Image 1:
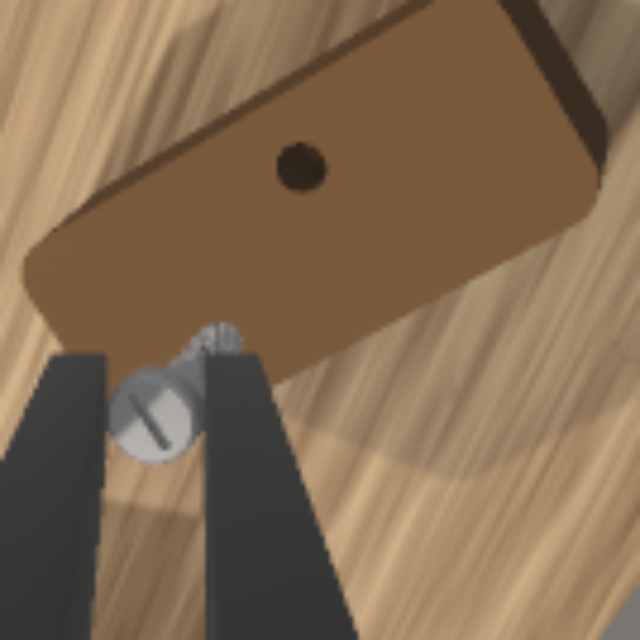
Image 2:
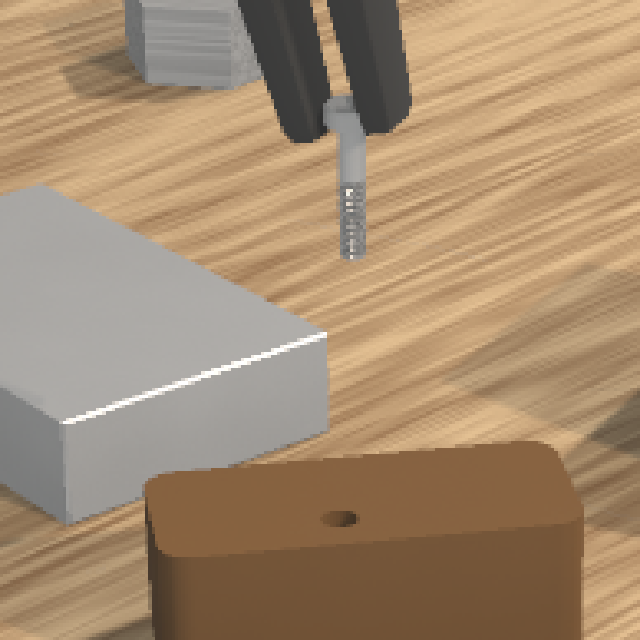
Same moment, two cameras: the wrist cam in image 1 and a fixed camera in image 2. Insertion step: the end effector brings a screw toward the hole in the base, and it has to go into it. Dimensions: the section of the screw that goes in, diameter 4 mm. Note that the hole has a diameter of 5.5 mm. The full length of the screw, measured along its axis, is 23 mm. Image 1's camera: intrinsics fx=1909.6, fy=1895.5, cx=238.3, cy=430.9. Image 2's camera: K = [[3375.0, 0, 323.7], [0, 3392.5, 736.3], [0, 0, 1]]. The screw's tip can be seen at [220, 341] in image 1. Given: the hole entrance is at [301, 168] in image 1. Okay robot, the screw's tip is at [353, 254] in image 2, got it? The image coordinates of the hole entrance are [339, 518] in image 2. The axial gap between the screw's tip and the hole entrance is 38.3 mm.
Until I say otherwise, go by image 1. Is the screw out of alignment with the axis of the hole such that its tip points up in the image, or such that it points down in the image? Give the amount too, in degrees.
Down, 2.0 deg
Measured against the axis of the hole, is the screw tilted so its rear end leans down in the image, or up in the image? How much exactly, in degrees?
Up, 2.0 deg
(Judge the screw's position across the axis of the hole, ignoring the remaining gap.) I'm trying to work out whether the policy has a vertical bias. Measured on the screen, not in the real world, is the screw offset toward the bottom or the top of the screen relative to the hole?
Bottom
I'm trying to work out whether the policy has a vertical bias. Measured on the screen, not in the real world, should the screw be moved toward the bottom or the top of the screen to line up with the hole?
Top
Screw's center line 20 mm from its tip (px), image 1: [158, 411]
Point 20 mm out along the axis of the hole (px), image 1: [262, 216]
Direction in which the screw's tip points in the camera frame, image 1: [0.24, -0.33, 0.91]
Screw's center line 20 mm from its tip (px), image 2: [351, 120]
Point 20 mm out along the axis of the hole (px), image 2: [336, 392]
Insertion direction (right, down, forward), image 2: [0.02, 0.86, 0.52]
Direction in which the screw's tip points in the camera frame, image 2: [0.02, 0.83, 0.55]
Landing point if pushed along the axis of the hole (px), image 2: [358, 498]
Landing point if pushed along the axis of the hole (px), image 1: [300, 228]
